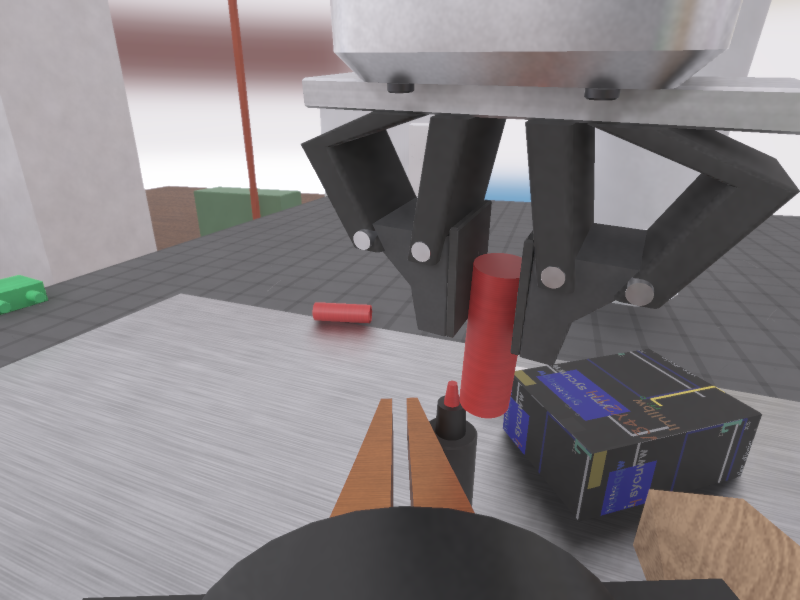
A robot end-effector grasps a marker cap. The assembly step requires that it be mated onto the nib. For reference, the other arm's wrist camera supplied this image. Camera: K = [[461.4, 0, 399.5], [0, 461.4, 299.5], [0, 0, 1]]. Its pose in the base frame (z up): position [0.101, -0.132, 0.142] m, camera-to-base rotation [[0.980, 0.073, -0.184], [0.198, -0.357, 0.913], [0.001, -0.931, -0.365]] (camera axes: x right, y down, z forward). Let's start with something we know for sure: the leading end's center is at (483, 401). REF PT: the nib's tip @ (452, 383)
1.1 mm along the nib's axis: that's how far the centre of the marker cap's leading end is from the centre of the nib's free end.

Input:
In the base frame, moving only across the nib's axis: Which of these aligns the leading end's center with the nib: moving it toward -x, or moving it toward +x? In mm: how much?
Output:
10 mm -x
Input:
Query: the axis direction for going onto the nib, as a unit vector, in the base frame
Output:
[0.00, 0.00, -1.00]
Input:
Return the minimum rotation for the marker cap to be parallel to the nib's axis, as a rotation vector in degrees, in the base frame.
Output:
[-8, -3, 0]
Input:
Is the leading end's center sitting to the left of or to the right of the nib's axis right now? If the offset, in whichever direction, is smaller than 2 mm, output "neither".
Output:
Right
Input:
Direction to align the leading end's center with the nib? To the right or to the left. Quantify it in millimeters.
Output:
9 mm left
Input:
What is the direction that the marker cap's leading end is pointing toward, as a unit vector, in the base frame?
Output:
[-0.04, 0.15, -0.99]
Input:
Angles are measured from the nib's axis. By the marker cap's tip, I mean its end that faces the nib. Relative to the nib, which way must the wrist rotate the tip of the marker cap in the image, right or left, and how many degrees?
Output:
Right, 2 degrees
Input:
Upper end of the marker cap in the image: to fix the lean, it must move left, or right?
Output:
left
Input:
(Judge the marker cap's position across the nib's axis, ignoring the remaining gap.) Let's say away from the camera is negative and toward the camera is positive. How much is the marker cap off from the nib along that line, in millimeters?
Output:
+10 mm
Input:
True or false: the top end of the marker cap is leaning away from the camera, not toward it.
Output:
False
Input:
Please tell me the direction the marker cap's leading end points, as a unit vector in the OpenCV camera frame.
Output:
[-0.02, 0.86, 0.50]
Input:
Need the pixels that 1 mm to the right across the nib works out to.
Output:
3.3
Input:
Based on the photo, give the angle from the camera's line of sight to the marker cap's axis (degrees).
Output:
48
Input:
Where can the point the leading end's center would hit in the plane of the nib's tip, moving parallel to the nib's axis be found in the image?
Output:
(483, 404)
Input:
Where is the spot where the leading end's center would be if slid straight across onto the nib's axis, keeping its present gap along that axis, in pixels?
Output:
(452, 380)
